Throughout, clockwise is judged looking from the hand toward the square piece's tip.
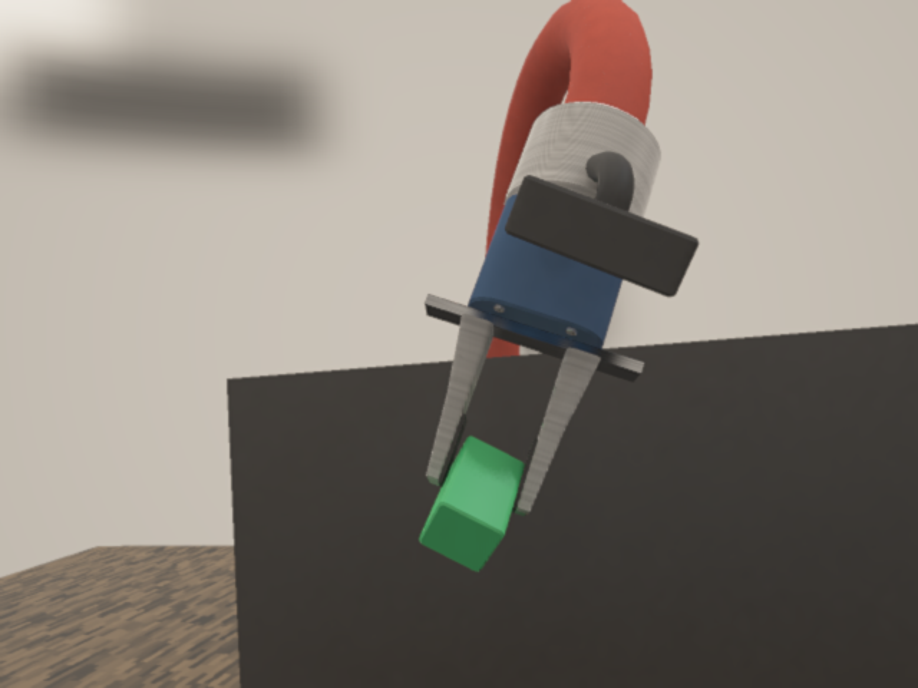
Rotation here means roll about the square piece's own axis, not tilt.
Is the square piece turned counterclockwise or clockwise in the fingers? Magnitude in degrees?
Counterclockwise, 10°
